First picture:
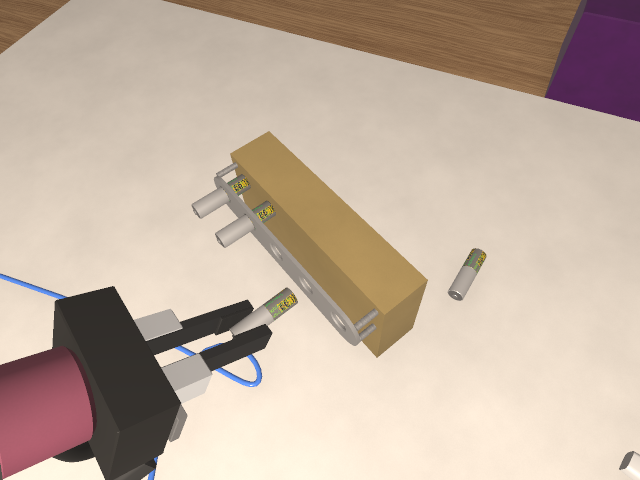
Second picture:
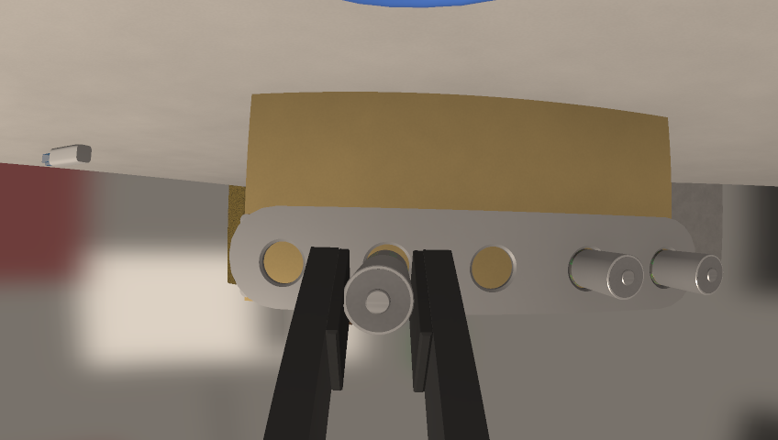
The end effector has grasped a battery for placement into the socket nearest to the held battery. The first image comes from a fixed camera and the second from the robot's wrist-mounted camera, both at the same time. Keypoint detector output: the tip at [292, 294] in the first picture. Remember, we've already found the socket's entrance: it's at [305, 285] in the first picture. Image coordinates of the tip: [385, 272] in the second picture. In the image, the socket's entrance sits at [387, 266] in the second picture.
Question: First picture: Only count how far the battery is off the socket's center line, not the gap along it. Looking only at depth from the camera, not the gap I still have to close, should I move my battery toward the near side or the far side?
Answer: Toward the far side.
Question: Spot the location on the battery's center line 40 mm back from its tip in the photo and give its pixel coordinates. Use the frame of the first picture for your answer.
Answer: [247, 328]
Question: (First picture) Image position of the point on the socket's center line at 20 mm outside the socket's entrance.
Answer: [283, 300]
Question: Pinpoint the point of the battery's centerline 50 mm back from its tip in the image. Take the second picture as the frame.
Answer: [378, 301]
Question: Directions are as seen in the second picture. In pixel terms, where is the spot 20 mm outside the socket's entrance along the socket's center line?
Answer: [386, 273]
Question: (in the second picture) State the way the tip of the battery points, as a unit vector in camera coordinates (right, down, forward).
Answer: [0.03, -0.01, 1.00]
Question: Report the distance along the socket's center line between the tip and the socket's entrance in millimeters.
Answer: 12.4 mm
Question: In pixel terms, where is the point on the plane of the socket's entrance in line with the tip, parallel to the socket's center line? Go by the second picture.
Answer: [386, 268]
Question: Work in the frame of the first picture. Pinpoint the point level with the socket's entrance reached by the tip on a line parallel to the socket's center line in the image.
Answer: [305, 285]
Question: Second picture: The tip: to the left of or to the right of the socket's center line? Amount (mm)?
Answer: Left, 0.5 mm
